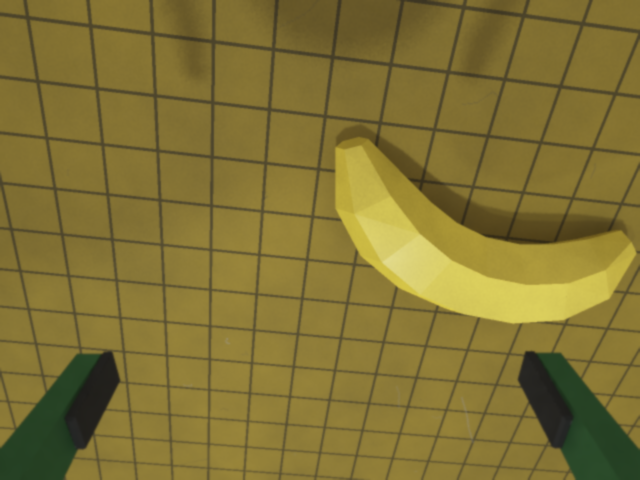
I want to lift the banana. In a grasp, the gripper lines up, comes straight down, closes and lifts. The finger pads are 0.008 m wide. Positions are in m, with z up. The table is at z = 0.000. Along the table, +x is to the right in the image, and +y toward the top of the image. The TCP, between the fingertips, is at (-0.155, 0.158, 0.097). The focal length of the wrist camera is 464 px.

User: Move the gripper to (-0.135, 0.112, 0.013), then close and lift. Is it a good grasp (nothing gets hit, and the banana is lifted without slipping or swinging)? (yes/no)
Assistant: no

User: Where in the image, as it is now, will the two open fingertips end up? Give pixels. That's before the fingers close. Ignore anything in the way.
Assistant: (264, 305) and (467, 305)

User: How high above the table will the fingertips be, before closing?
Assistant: 0.013 m
